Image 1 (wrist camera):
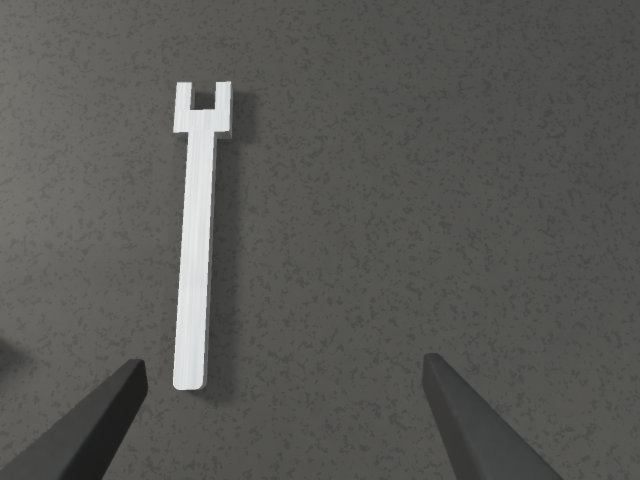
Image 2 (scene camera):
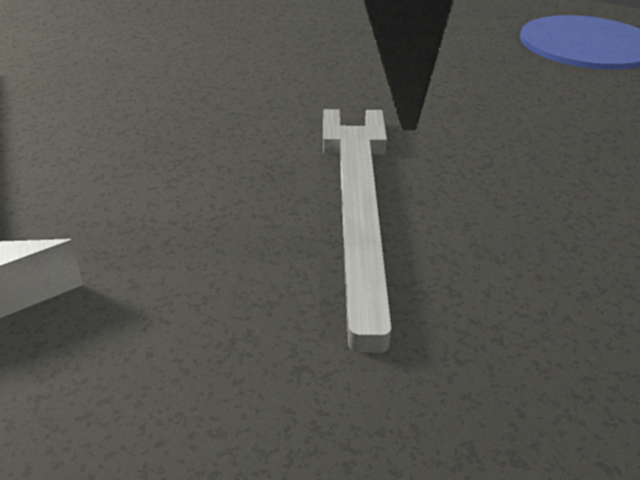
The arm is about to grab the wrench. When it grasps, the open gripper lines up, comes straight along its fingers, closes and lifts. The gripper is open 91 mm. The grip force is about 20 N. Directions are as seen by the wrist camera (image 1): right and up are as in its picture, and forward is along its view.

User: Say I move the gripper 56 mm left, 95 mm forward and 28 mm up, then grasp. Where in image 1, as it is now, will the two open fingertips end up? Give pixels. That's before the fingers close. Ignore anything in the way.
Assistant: (107, 269) and (278, 266)

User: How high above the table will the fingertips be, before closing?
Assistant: 11 mm

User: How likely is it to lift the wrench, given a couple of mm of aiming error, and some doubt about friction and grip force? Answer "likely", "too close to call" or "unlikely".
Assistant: too close to call
